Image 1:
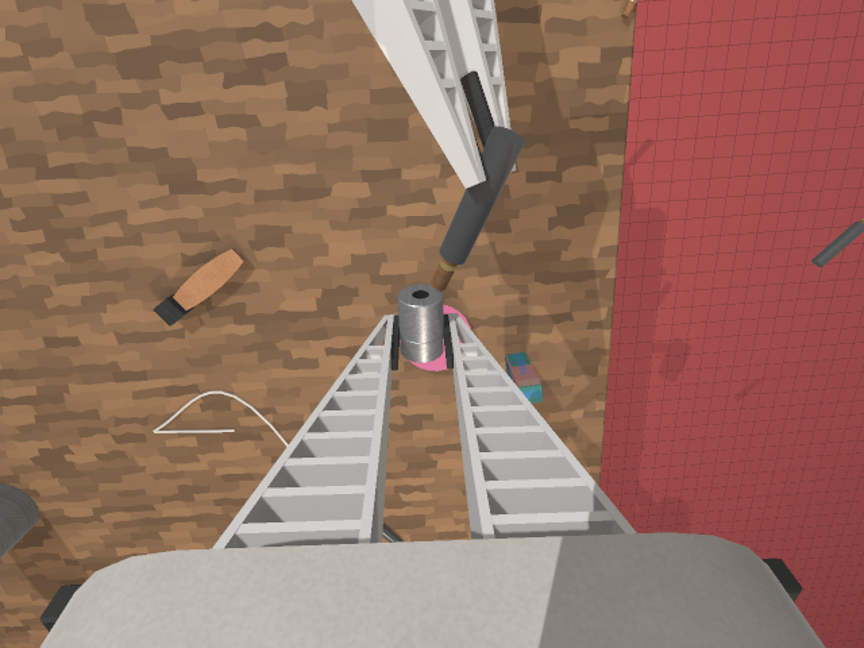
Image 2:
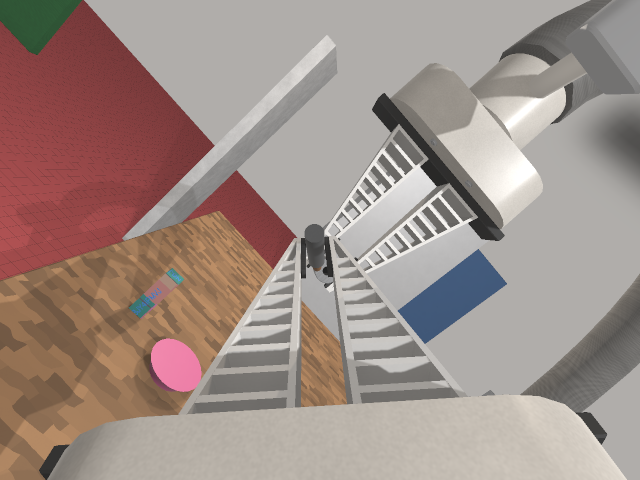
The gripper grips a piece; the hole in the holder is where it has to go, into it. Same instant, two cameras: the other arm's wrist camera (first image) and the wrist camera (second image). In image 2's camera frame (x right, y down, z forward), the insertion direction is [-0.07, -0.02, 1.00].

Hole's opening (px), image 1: [420, 294]
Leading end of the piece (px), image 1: [438, 285]
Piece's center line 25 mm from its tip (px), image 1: [465, 227]
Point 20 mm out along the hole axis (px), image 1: [419, 240]
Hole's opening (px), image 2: [327, 270]
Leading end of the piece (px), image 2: [317, 267]
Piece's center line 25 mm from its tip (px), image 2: [316, 254]
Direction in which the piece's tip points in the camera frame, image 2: [0.01, 0.36, 0.93]
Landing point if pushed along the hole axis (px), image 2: [316, 266]
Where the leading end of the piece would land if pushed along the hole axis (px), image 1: [438, 289]

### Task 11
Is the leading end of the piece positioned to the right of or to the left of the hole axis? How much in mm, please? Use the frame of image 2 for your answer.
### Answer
7 mm left

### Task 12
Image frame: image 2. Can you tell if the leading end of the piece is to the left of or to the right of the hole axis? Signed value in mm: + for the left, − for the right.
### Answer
7

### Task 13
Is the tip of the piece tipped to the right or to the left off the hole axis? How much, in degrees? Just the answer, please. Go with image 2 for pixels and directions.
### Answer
4° right

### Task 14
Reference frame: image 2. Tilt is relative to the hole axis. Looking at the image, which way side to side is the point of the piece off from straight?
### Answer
Right

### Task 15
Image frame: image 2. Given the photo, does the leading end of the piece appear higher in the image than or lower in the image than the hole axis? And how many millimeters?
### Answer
3 mm higher

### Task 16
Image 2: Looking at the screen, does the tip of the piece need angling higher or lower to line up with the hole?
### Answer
Higher

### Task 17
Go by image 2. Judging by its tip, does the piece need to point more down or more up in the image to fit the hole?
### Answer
up

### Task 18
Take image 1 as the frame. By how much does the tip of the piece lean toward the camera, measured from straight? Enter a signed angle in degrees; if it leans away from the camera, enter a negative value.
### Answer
-12°

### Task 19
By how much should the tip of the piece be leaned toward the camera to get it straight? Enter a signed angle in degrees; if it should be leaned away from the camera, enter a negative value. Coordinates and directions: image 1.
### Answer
12°
